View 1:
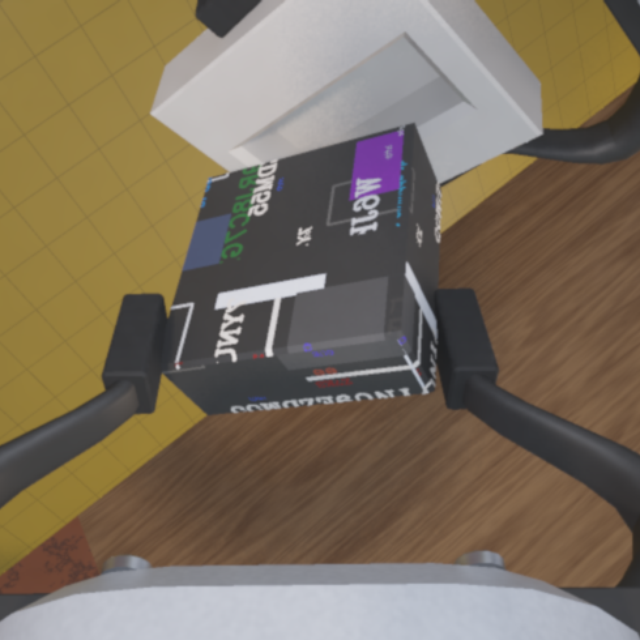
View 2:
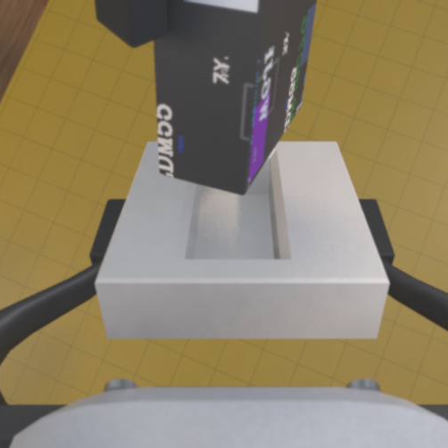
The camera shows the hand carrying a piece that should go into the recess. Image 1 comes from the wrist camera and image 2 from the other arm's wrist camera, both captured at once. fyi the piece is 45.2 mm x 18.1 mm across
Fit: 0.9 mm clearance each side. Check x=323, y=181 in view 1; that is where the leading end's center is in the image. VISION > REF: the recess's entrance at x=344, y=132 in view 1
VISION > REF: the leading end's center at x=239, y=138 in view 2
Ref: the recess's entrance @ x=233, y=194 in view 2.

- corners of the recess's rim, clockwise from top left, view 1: x=239, y=152, x=403, y=44, x=463, y=108, x=299, y=198
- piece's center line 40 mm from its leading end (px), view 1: x=297, y=339
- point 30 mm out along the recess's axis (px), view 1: x=328, y=244
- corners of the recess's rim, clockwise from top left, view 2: x=200, y=151, x=270, y=151, x=280, y=253, x=183, y=253
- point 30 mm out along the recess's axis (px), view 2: x=232, y=70
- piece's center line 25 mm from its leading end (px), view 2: x=247, y=26
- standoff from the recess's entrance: 13.3 mm
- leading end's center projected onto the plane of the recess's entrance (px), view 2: x=239, y=188
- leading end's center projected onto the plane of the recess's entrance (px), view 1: x=330, y=134
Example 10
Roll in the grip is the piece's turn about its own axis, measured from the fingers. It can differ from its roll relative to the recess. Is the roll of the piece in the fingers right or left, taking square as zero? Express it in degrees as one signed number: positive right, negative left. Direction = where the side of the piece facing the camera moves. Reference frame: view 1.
-24.3
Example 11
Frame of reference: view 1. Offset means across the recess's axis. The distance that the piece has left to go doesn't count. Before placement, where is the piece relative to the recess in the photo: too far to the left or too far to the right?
It's too far to the left.
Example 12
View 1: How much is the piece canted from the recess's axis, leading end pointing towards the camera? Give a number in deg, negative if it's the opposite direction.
-5.2
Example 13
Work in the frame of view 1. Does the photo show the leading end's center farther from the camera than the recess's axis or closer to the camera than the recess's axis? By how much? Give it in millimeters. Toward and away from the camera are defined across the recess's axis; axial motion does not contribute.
farther, 1.3 mm
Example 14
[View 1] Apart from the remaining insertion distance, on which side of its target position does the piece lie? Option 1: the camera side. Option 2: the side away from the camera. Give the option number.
2
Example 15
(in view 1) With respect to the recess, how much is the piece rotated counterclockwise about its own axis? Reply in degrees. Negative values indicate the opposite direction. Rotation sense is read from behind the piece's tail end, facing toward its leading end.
-19.3
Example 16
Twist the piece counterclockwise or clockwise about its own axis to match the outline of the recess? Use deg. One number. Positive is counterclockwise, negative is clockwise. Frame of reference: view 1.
19.3
